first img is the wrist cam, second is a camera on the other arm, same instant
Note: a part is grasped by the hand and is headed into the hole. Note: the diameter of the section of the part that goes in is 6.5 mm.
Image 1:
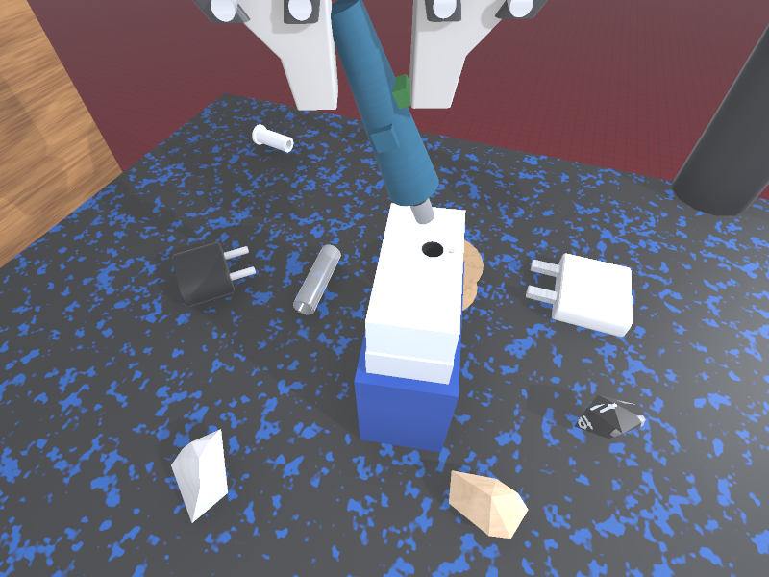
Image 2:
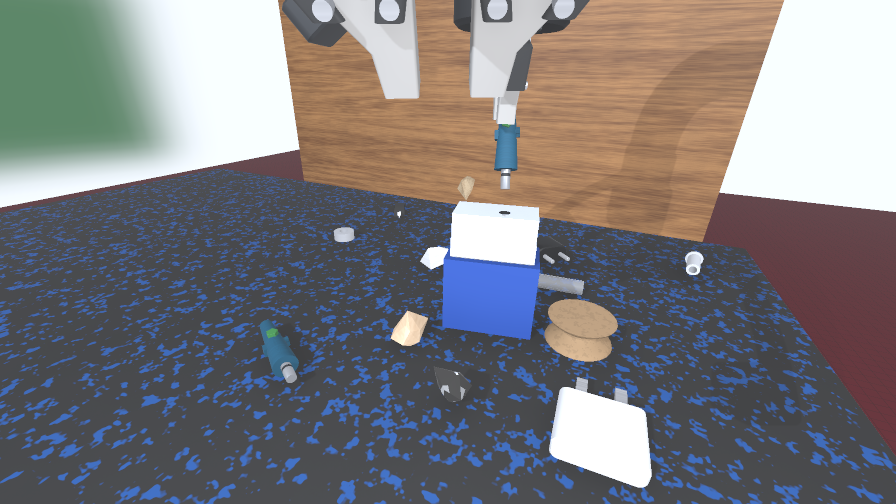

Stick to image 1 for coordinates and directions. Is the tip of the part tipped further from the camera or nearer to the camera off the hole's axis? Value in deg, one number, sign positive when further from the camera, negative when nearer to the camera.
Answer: 4.0
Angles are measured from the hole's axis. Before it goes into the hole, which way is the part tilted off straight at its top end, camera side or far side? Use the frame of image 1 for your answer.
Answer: Camera side
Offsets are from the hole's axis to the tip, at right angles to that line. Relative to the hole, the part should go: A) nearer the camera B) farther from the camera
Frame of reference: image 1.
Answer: B
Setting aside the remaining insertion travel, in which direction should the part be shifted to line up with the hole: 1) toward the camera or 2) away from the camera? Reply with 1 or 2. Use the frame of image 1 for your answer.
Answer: 2
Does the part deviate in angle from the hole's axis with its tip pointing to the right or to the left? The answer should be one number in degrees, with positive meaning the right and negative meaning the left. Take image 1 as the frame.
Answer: 20.1
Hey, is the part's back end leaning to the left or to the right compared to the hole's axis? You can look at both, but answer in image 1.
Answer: Left
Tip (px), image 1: (425, 217)
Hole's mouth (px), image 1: (432, 249)
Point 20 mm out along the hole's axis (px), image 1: (438, 205)
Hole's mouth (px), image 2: (504, 212)
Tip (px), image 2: (505, 189)
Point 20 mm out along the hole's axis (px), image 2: (507, 184)
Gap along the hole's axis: 15.6 mm
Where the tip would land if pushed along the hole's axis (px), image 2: (503, 210)
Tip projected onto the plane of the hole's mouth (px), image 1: (421, 250)
